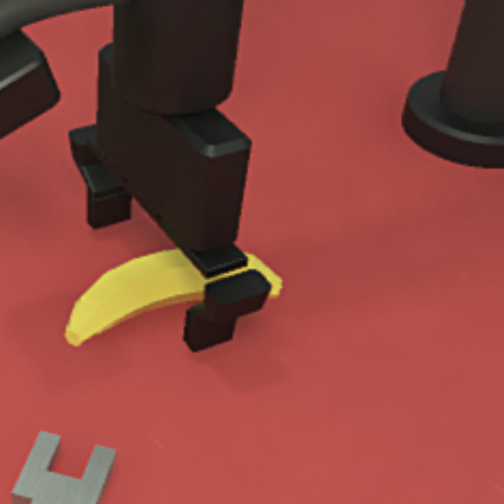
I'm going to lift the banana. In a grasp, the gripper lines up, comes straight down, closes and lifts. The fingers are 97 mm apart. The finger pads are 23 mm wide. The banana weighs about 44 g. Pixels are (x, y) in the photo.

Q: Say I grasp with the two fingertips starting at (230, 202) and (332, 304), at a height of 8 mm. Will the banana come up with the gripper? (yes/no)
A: no
